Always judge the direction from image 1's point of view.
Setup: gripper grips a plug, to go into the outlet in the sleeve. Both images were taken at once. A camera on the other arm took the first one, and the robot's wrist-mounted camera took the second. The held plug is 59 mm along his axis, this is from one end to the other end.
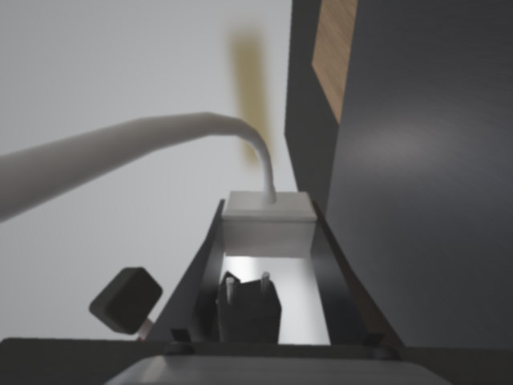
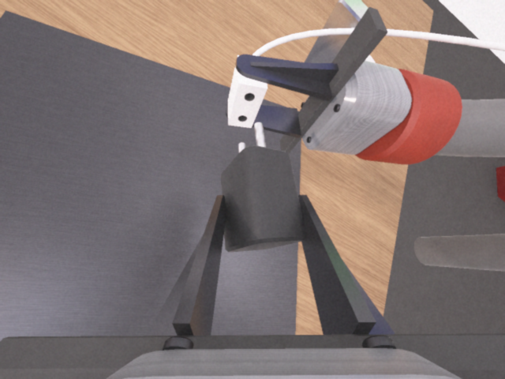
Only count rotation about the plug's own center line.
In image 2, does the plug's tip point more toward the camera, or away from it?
away
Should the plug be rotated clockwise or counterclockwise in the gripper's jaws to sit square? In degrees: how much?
clockwise, 29°
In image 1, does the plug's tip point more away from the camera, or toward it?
toward
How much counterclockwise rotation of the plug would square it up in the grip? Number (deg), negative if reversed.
-29
